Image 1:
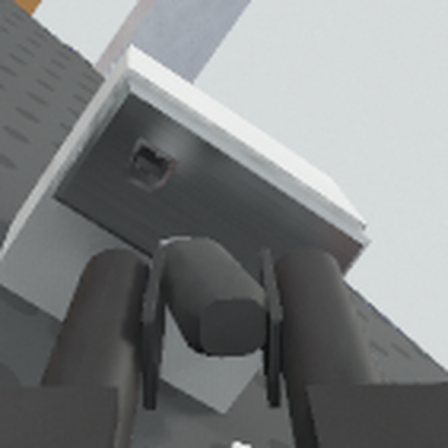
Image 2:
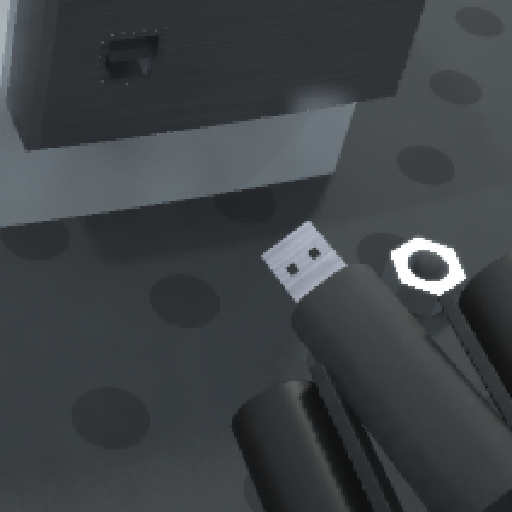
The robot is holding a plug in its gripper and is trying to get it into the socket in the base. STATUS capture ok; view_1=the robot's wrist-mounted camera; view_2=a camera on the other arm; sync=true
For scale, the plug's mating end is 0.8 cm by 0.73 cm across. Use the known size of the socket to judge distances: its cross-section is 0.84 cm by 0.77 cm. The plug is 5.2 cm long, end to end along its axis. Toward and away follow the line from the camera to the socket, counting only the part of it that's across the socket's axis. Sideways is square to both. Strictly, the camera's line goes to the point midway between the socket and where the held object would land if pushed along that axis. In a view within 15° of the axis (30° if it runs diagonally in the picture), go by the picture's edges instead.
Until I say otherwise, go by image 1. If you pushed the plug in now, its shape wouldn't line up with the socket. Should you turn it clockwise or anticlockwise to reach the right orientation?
Turn it clockwise.
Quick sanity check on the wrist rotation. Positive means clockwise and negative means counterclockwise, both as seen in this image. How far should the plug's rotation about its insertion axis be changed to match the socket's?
35°
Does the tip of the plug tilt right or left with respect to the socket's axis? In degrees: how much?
Left, 5 degrees
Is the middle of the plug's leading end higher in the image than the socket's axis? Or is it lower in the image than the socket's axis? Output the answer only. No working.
Lower
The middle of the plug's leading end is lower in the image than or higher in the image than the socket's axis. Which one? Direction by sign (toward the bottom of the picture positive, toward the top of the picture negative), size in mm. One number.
7.7
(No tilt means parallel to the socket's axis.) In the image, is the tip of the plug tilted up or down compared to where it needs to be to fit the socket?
down
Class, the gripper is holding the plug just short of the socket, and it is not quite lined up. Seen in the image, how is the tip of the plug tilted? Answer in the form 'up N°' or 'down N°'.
down 8°
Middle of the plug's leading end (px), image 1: (181, 256)
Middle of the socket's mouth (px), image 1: (148, 167)
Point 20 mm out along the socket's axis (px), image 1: (149, 189)
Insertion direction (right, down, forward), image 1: [-0.10, -0.35, 0.93]
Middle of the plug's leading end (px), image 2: (294, 251)
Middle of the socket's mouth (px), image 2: (131, 57)
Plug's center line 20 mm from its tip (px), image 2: (365, 341)
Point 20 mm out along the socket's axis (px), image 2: (178, 141)
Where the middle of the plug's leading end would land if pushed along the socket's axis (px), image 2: (181, 65)
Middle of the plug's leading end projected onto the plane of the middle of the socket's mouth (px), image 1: (173, 198)
